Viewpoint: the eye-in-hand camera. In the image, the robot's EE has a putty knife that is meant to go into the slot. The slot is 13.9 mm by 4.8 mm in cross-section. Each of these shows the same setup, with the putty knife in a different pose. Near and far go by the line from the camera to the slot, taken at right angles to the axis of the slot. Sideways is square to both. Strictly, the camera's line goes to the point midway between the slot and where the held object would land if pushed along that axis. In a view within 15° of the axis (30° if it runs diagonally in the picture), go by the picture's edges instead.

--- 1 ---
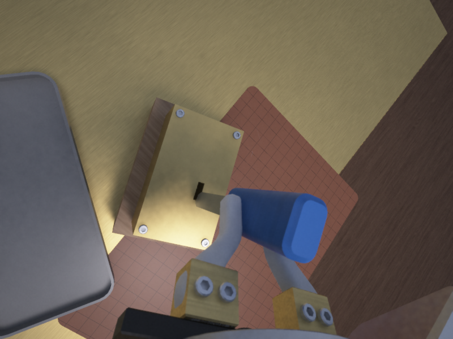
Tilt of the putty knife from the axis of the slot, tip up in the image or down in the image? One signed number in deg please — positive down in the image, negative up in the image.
3
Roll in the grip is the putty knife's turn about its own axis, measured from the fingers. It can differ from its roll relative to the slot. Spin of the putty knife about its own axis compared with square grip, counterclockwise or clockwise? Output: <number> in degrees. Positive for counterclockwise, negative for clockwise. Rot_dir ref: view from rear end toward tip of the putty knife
0
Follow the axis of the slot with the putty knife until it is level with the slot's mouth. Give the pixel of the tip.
[197, 198]
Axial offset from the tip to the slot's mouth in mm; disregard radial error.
Hard to tell from this far: about 0 to 15 mm. A closer look would help.

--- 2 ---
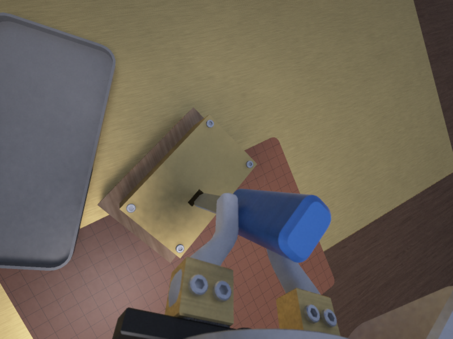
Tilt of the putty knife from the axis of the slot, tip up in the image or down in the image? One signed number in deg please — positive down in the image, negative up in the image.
0
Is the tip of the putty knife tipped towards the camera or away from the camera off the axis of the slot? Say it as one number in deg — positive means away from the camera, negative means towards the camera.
0
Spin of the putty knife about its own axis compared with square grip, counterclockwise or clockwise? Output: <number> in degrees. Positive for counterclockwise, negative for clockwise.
-21
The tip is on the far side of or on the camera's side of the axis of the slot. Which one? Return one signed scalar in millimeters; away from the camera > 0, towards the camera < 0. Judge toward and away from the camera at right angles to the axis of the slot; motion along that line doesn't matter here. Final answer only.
0
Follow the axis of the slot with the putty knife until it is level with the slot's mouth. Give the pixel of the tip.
[195, 198]
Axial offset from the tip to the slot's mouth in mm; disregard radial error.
Hard to tell from this far: about 0 to 21 mm. A closer look would help.

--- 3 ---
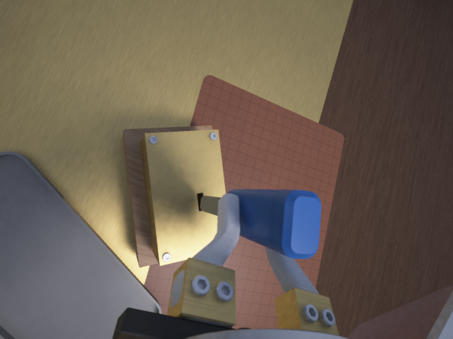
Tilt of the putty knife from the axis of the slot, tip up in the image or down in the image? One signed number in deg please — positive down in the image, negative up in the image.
0
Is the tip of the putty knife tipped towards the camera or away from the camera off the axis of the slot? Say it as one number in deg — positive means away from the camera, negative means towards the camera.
3
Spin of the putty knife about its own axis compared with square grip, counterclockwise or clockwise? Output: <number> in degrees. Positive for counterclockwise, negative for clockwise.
14
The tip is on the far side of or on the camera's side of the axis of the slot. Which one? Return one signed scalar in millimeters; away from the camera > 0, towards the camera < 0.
-2
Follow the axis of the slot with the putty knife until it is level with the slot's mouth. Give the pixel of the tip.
[198, 202]
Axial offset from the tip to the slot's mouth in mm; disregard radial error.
Hard to tell from this far: about 0 to 22 mm. A closer look would help.

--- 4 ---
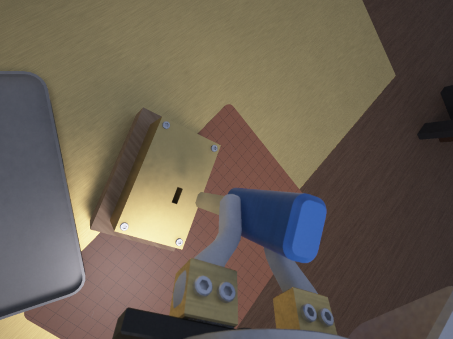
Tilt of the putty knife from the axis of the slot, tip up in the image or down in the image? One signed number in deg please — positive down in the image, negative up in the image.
0
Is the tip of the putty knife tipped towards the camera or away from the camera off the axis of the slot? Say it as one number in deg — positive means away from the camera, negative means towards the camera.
6
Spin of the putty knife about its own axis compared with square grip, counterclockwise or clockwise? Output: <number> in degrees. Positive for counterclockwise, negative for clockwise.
4
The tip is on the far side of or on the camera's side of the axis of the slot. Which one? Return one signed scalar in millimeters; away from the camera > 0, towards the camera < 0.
6
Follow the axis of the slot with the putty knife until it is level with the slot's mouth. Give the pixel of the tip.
[183, 194]
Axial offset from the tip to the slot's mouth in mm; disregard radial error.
Hard to tell from this far: about 24 to 48 mm. A closer look would help.
